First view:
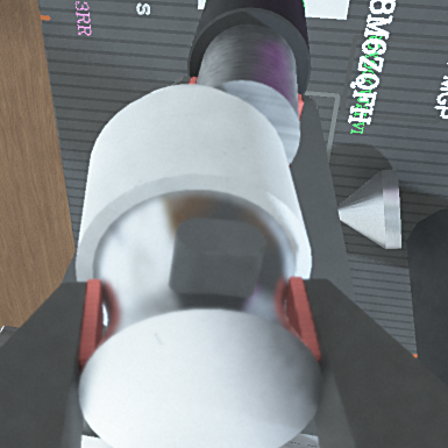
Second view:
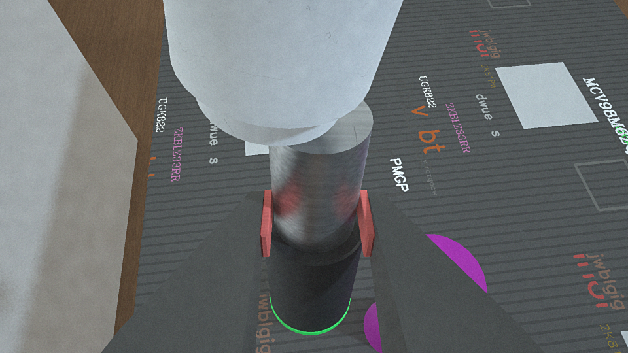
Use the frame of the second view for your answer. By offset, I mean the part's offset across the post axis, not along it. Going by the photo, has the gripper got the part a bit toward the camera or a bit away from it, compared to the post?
A bit toward the camera, 1.5 mm.

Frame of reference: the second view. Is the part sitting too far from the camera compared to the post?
No

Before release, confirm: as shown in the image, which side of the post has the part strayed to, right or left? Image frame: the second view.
Left

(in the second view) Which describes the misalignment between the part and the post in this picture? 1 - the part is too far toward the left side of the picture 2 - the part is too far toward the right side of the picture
1

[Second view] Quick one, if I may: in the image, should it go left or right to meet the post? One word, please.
right

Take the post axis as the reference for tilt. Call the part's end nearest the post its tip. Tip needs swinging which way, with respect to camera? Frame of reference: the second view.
Toward the camera.

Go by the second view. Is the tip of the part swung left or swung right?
It's swung left.
